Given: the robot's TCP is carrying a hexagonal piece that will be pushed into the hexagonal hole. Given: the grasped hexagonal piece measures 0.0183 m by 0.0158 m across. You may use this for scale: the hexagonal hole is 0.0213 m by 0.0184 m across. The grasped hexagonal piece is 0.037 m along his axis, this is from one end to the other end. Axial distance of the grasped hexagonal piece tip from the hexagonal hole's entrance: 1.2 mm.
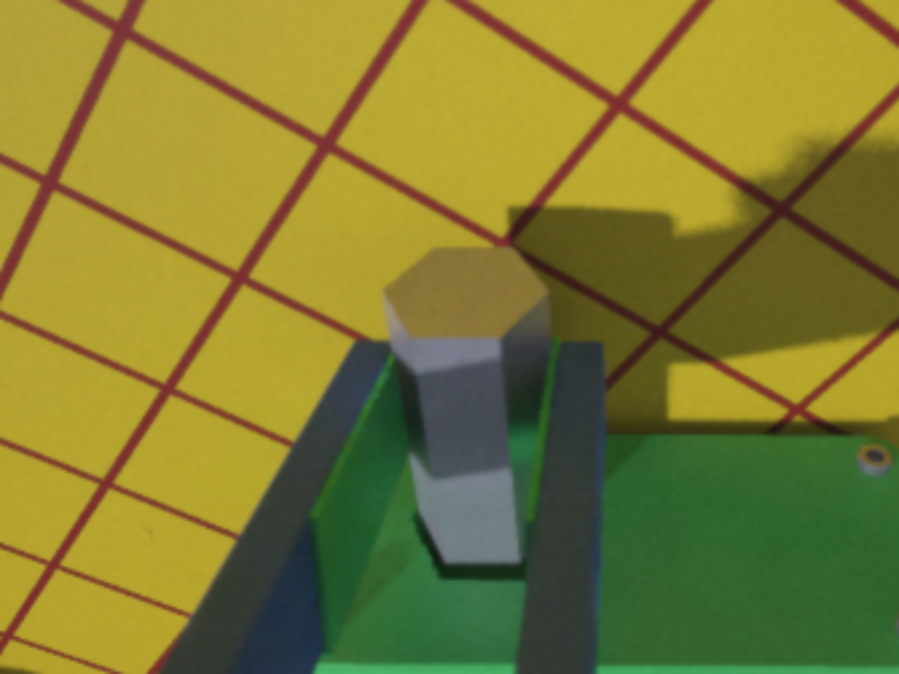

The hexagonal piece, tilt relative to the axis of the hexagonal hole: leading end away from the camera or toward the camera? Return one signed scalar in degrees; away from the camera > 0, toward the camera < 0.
-0.2

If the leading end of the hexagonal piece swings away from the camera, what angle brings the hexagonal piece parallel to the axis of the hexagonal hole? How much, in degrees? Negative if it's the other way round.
0.2

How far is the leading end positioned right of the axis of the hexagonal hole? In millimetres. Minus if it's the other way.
-0.2

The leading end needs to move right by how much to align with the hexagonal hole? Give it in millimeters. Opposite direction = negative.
0.2
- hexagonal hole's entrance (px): (492, 518)
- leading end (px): (489, 511)
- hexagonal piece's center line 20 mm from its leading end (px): (477, 401)
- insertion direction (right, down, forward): [0.00, 0.81, 0.58]
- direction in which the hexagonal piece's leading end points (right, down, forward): [0.00, 0.82, 0.58]
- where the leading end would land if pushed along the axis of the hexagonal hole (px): (490, 517)
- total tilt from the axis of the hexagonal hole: 0.2°
